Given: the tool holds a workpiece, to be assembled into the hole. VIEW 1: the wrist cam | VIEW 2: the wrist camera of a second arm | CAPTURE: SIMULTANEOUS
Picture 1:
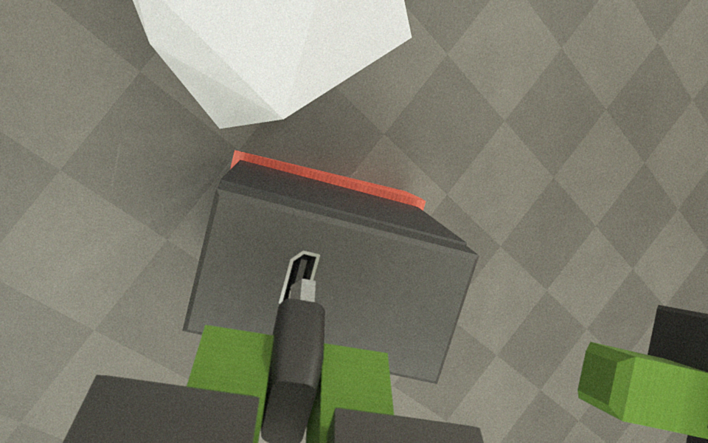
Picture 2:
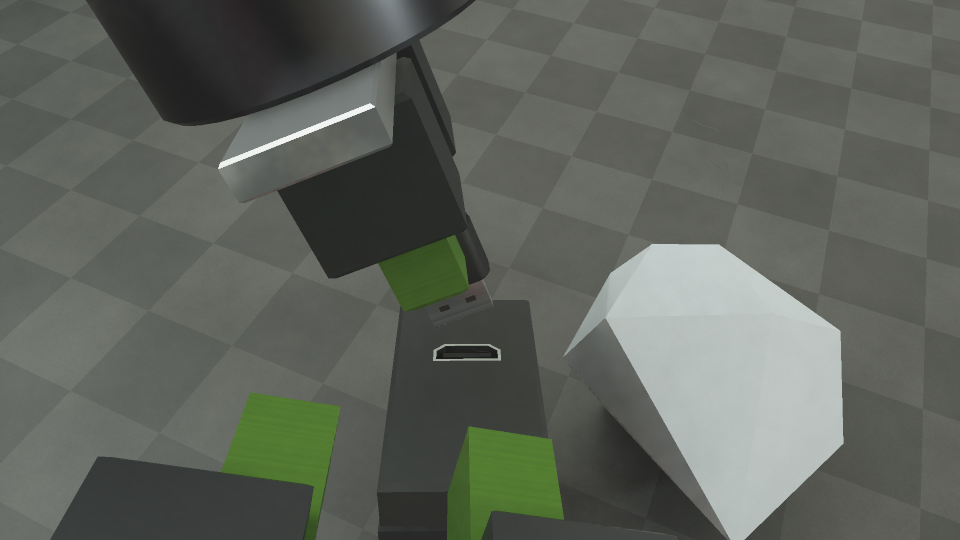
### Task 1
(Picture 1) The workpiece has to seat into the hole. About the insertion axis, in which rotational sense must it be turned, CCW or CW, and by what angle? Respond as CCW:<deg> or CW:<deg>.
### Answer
CW:3.9
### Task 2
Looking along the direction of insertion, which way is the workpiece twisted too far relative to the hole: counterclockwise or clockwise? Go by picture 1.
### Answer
counterclockwise
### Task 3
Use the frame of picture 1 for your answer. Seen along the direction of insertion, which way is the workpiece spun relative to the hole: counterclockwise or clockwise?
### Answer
It's spun counterclockwise.
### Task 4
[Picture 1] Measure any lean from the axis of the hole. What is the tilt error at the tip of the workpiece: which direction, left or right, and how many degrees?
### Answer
Right, 5.6°
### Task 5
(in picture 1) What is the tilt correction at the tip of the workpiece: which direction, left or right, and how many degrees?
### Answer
Left, 5.6°
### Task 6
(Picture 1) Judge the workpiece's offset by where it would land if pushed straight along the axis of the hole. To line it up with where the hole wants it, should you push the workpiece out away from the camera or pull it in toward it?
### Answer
Pull in
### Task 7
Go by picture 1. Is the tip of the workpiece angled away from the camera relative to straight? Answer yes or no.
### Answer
no
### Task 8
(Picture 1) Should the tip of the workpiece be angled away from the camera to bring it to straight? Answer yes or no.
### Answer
yes
